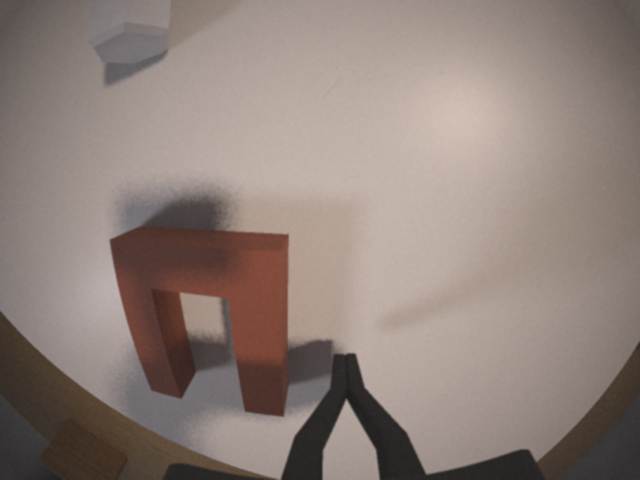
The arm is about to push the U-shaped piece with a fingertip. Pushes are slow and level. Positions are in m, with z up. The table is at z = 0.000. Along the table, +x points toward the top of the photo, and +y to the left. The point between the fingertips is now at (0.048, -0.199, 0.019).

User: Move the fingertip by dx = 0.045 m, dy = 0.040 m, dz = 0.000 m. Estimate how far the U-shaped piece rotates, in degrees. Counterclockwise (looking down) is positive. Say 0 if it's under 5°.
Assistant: 17
